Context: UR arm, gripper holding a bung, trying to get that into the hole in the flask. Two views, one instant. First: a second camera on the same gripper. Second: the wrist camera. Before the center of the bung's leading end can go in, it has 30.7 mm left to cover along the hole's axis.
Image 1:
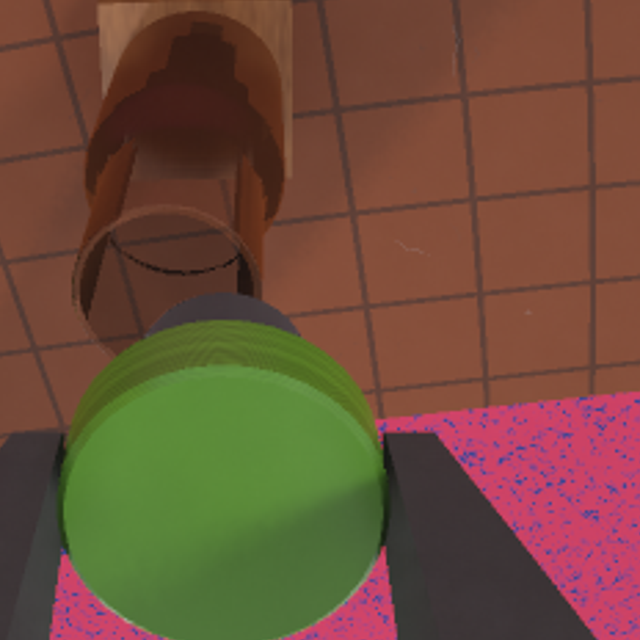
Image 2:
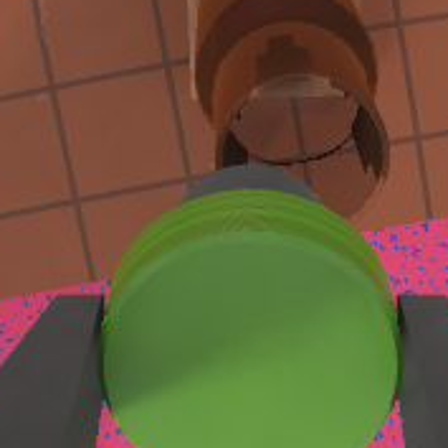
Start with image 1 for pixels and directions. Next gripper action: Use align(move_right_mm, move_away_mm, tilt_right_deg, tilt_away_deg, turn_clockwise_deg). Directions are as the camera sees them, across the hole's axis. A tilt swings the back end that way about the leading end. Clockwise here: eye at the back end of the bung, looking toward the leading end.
align(-10.2, 3.2, -1, 3, 0)
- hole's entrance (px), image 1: (166, 293)
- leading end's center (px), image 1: (223, 372)
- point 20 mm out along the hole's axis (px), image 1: (158, 350)
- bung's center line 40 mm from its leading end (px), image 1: (223, 519)
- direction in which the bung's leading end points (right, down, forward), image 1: [0.00, -0.53, 0.85]
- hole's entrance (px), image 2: (303, 159)
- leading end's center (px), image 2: (250, 238)
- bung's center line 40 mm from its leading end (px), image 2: (250, 373)
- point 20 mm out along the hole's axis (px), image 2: (310, 200)
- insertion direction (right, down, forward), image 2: [-0.03, -0.49, 0.87]
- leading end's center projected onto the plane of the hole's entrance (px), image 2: (246, 170)
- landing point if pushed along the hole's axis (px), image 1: (228, 283)
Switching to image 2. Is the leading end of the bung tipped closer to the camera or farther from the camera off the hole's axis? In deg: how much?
closer, 3°
